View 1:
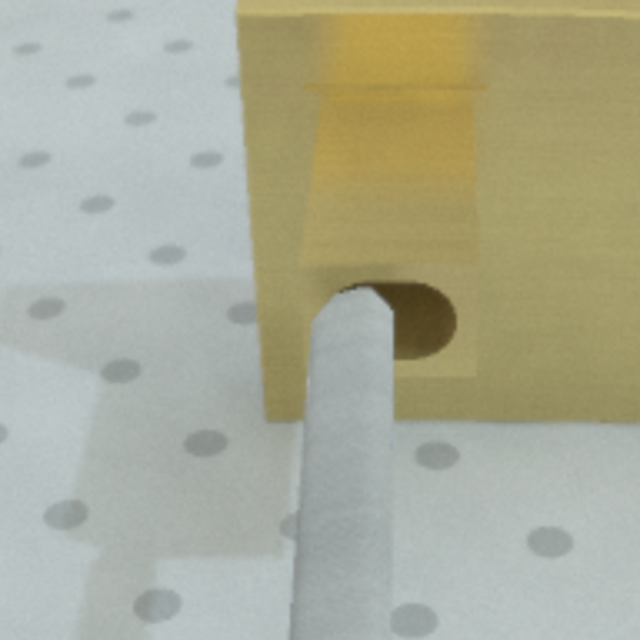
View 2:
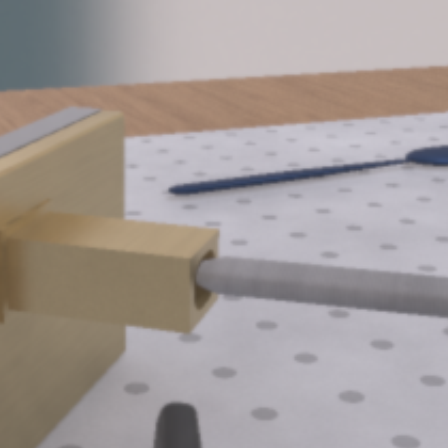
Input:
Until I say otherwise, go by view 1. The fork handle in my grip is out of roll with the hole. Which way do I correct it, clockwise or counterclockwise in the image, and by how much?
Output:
Clockwise, by 16.4°.
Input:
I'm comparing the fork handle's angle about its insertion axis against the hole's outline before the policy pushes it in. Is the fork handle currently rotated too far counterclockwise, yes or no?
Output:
Yes.
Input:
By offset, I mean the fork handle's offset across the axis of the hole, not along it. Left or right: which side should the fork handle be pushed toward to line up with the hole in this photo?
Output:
right
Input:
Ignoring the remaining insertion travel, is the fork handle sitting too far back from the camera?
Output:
No.
